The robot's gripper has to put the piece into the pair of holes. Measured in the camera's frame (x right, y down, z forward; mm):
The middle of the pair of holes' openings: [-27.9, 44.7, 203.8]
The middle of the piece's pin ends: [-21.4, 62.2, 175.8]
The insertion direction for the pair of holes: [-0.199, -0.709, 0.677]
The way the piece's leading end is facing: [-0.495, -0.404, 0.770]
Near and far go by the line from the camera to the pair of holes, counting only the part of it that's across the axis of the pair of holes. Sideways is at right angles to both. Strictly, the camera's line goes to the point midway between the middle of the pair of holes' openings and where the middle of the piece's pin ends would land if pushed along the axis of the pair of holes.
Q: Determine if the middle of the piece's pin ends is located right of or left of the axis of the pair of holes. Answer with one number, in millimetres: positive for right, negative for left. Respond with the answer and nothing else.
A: 0
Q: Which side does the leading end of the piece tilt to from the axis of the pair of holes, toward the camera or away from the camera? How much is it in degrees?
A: Away, 18°
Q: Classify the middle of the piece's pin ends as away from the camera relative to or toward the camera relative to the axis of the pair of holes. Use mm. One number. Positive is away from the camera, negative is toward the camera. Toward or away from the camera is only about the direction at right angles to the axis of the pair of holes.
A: -8
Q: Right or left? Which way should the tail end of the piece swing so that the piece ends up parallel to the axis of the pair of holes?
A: Left
